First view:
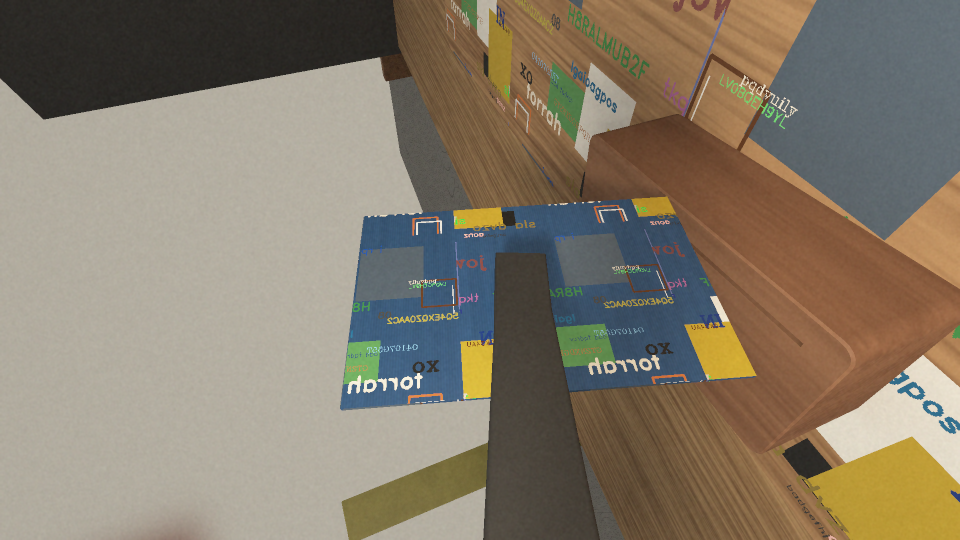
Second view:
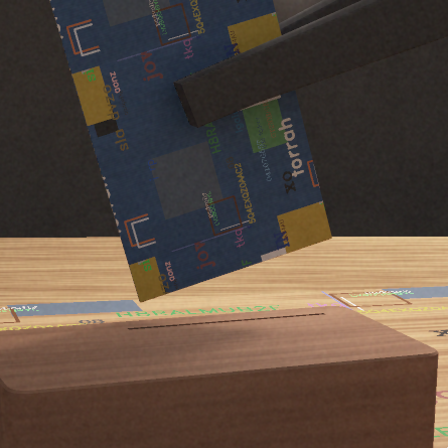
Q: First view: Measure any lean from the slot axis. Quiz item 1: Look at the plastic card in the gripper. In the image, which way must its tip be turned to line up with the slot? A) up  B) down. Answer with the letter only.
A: A
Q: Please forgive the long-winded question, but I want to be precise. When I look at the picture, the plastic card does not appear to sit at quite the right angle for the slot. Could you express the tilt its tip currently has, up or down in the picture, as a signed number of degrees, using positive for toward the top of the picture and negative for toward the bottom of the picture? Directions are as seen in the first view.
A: -15°
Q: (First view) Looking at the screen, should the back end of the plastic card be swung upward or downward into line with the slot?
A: downward
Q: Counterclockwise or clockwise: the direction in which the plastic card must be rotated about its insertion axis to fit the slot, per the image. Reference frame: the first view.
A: counterclockwise
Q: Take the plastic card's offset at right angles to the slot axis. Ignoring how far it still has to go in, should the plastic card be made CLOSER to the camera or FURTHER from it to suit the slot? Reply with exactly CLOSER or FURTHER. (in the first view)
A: FURTHER
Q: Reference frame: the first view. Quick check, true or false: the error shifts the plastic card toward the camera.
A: True
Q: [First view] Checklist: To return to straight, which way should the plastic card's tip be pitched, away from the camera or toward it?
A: The tip should be pitched 8° away from the camera.
